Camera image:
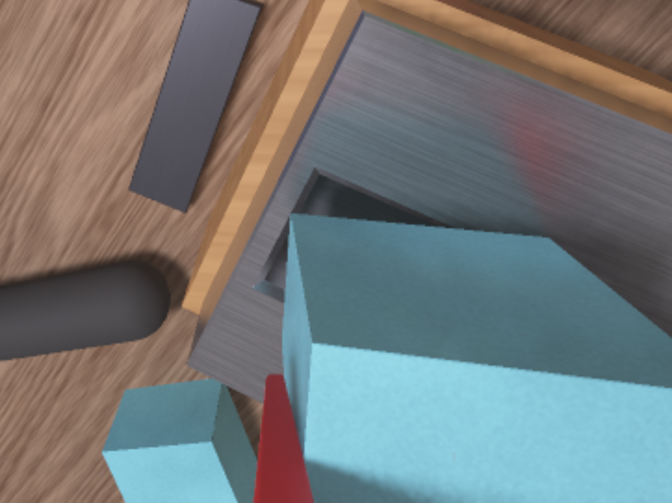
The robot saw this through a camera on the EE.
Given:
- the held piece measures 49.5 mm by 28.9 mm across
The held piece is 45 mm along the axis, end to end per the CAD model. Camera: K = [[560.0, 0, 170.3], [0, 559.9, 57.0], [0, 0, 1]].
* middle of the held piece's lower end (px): x=408, y=292
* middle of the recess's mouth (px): x=402, y=284
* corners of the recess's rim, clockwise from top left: x=319, y=178, x=559, y=284, x=481, y=387, x=263, y=285
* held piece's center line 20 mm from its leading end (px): x=440, y=353
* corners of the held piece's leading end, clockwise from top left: x=290, y=212, x=548, y=237, x=531, y=374, x=281, y=342
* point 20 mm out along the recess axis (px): x=419, y=356
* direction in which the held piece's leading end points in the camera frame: [0.15, -0.10, 0.98]
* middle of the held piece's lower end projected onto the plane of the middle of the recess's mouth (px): x=405, y=278
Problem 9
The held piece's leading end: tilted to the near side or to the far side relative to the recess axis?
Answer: far side
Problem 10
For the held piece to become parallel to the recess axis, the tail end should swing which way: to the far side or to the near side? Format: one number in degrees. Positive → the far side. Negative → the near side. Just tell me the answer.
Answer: 8
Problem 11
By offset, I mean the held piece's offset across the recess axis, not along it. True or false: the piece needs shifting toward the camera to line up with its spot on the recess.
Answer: False
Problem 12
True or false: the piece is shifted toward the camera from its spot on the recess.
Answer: True
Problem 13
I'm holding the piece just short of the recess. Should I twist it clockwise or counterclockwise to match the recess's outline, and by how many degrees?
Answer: Clockwise, 20 degrees.
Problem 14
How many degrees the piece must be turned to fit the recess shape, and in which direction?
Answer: 20° clockwise
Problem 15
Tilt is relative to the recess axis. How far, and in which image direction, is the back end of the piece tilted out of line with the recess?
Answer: 7° to the right
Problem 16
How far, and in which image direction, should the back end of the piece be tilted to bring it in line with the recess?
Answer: 7° to the left
